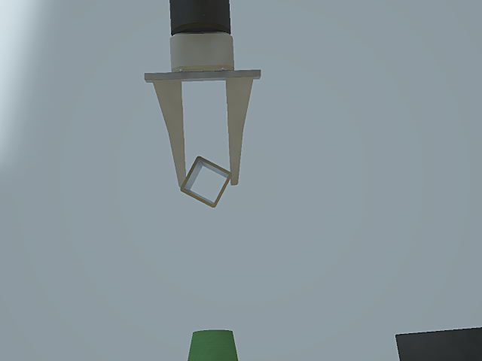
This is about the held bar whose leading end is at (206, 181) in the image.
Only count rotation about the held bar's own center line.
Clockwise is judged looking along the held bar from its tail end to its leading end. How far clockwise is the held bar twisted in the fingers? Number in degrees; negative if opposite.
-30.5
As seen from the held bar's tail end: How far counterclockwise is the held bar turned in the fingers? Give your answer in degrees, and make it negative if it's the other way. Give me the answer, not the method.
+30.5
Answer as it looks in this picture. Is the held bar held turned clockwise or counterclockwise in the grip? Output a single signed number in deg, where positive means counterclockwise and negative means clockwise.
-30.5
